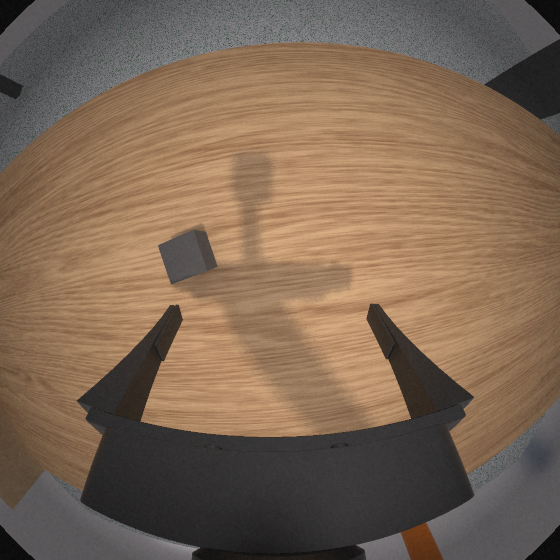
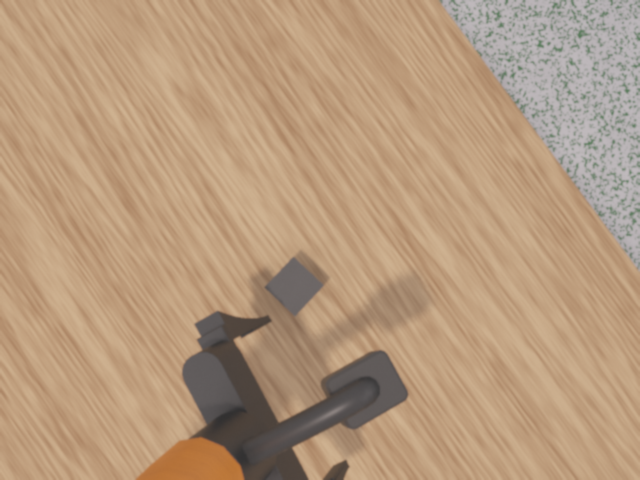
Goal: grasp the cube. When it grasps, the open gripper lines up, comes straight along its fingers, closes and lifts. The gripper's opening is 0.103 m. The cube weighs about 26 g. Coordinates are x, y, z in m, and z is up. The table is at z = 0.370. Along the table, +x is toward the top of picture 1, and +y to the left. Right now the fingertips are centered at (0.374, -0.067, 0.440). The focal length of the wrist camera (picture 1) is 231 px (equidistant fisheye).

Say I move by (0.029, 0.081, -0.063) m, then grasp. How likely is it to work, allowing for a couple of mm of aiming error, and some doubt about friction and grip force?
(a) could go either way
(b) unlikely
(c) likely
c

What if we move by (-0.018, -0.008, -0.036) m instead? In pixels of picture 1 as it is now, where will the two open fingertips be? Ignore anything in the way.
(212, 322) and (356, 320)

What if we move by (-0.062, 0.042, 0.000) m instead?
(140, 394) and (289, 406)

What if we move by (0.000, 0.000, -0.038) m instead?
(201, 296) and (347, 295)

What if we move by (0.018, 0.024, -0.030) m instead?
(164, 273) and (317, 271)
